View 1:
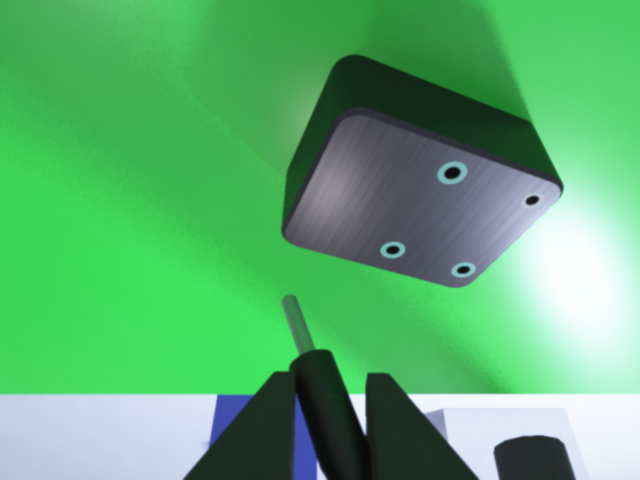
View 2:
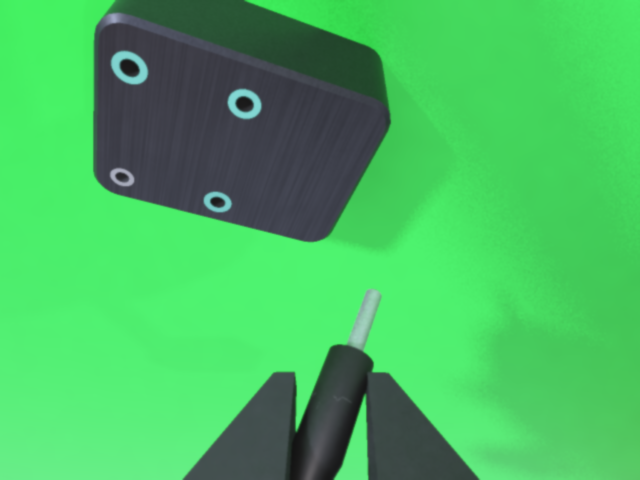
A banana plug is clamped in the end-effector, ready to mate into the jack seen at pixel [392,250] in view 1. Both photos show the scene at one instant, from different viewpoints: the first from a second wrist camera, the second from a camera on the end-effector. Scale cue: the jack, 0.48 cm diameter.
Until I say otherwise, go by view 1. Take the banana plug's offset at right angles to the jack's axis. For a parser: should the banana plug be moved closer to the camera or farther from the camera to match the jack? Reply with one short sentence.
It should be moved farther from the camera.
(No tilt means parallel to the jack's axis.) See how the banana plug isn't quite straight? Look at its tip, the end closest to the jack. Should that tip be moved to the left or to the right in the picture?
Right
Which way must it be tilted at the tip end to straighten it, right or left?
right
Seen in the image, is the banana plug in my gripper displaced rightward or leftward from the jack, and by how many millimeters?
Leftward, 30 mm
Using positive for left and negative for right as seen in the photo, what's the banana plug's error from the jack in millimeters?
+30 mm
